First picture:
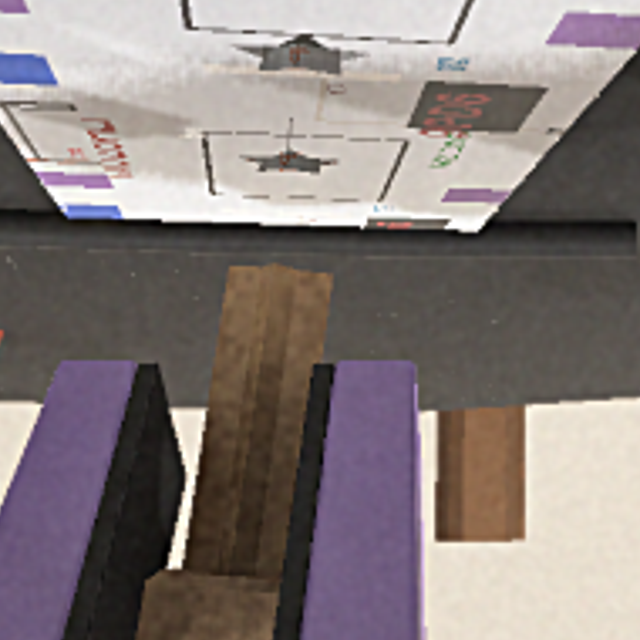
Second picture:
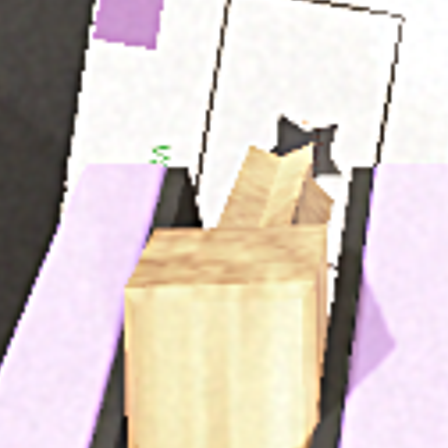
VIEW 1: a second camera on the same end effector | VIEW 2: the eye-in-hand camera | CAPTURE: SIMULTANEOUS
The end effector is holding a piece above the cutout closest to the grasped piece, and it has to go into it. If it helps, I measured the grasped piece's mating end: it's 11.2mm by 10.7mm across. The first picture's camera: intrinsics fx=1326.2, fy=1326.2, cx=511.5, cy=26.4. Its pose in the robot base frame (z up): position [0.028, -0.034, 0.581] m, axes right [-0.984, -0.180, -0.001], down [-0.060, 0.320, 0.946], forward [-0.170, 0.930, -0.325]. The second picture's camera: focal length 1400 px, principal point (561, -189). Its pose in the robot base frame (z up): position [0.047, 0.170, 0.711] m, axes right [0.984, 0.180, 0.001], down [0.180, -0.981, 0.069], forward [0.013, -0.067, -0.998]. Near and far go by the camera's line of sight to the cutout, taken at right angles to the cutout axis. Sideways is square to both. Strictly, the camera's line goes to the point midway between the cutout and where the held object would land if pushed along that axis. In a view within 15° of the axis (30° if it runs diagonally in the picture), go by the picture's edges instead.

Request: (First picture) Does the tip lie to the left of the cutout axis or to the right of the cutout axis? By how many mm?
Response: 0.0 mm
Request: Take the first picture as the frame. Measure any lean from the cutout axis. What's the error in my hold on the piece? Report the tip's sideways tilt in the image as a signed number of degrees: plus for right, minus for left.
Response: 4.9°
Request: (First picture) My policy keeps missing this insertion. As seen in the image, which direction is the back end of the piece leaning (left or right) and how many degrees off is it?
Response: Left, 4.9 degrees
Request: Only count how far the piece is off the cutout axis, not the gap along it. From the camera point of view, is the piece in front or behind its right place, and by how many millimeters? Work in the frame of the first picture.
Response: Behind, 0.7 mm
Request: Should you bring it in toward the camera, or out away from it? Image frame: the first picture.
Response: In toward the camera
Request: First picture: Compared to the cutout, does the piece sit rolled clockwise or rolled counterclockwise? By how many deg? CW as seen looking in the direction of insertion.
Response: 10.4 deg counterclockwise
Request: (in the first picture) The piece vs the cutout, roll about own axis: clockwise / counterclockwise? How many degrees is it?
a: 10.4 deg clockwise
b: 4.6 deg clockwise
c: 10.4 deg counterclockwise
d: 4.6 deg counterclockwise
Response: c
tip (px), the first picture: (283, 272)
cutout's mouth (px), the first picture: (290, 162)
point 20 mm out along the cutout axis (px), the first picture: (279, 347)
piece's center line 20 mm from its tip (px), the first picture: (256, 466)
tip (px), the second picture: (282, 185)
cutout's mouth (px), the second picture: (301, 158)
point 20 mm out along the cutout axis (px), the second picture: (266, 217)
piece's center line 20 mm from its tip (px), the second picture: (259, 258)
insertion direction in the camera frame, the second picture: [0.00, -0.07, 1.00]
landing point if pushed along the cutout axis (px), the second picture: (302, 152)
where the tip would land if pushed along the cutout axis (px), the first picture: (289, 164)
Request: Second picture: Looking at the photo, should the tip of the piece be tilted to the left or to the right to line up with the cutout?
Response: To the right.
